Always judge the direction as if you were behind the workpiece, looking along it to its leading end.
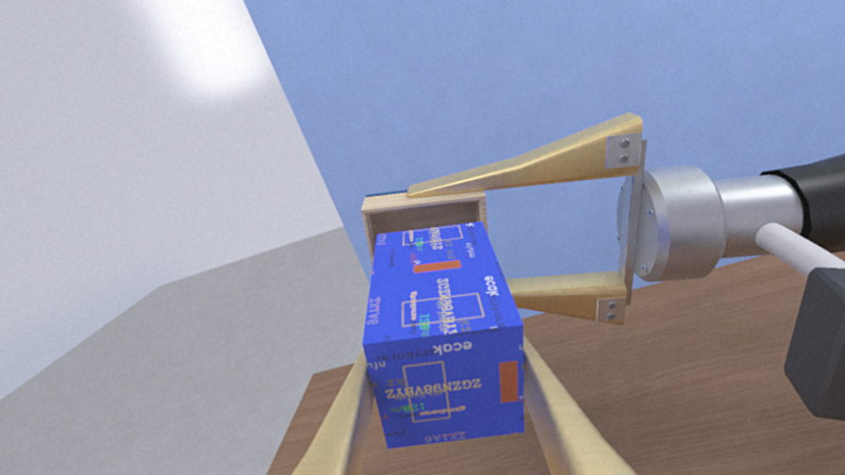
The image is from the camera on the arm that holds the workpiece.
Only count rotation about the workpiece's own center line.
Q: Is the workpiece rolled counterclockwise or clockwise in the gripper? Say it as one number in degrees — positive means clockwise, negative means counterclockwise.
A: -4

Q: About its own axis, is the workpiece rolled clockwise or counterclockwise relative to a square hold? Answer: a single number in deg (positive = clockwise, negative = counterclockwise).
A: -4
